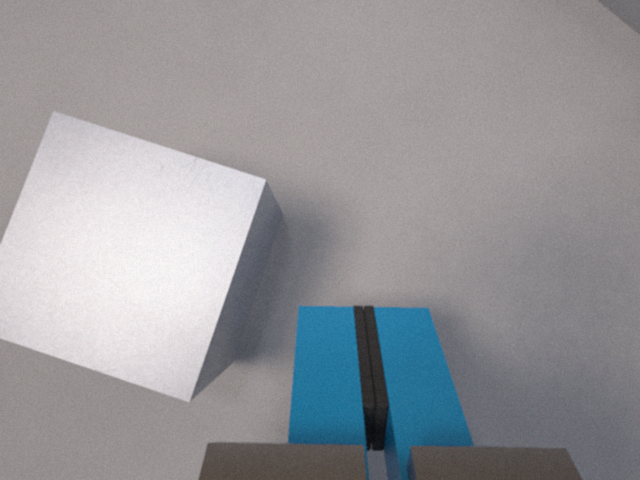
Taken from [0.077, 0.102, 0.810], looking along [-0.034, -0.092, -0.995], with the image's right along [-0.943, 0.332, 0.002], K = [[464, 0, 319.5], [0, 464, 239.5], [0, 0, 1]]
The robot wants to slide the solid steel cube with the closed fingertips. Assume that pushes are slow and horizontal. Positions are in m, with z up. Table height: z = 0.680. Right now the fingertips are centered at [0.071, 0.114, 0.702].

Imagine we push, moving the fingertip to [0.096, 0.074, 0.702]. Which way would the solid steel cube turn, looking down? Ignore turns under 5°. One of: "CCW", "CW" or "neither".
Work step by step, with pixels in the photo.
The push goes from [361, 325] to [205, 202].
In the photo, it goes mostly left.
The center of mass is at [159, 258].
The push's line passes above the center of mass.
Pushing left, above the center of mass, turns it counterclockwise.
Answer: CCW
